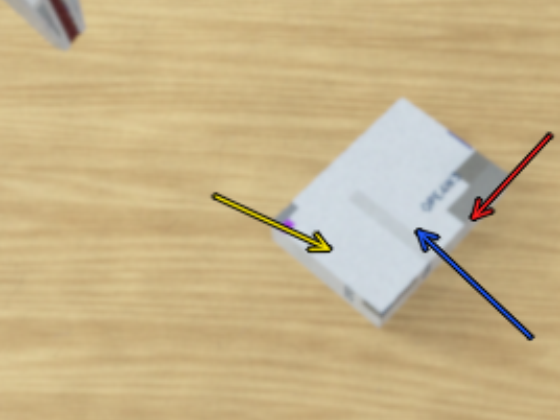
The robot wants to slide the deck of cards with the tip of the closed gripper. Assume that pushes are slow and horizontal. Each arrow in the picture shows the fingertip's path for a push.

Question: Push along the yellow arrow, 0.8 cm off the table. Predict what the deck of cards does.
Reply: It slides, and turns counterclockwise by about 20° (seen from above).
